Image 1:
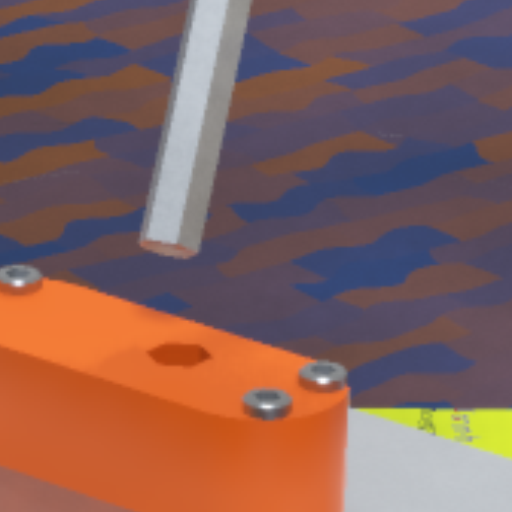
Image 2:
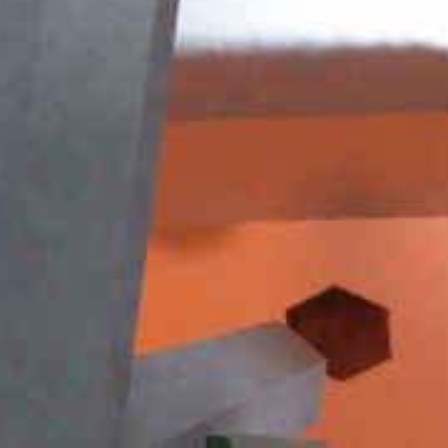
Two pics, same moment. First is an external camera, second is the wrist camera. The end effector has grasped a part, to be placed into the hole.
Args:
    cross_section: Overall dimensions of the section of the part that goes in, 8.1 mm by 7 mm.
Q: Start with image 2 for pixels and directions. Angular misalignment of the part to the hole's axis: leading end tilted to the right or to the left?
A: Right
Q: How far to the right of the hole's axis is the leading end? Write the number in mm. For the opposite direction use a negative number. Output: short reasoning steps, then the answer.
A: Leading end at (272,376), hole at (338,334)
Gap along the axis ≈ 11.4 mm
Pushed straight in, it lands at (259,286)
Its miss has a component of 69.4 px to the left
Scale that way ≈ 13.55 px/mm
Offset = 69.4 / 13.55 = 5.1 mm
Final answer: -5.1
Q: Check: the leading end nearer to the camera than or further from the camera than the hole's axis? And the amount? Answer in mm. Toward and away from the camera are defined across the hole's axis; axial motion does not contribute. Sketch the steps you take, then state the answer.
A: Image 2: leading end at (272,376), hole at (338,334)
Image 1: leading end at (167,251), hole at (178,354)
Let g be the gap along the axis, d the offset away from image 2's camera, and s the offset to the right in image 2
s ≈ -5.1 mm
In image 2 it looks 2.3 mm out along the axis: 0.56 g + 0.83 d + 0.03 s = 2.3
In image 1 it looks 13.1 mm out along the axis: 0.93 g - 0.32 d - 0.21 s = 13.1
Solving: g = 11.3 mm, d = -4.7 mm
Final answer: Nearer, 4.7 mm
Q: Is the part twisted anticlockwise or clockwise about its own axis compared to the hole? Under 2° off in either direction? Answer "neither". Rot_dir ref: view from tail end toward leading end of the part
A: Clockwise
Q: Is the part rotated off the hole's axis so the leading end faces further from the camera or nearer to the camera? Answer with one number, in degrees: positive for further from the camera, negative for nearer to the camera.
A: 32
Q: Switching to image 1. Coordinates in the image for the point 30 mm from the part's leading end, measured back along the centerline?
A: (215,25)
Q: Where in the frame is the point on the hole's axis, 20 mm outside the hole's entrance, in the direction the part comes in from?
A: (182,207)
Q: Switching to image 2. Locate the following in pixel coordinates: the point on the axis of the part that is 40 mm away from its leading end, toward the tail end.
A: (162,427)
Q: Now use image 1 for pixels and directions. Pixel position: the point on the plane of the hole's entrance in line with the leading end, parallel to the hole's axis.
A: (165,334)
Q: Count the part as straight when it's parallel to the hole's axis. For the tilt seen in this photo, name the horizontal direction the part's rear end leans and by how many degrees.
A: Right, 11°
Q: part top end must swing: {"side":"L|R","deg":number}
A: {"side":"L","deg":11}
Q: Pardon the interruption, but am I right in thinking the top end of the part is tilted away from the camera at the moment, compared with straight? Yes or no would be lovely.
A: Yes
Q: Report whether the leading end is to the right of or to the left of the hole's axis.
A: Left
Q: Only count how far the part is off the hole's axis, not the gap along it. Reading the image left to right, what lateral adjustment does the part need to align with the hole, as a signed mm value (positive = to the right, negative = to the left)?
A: +1.7 mm
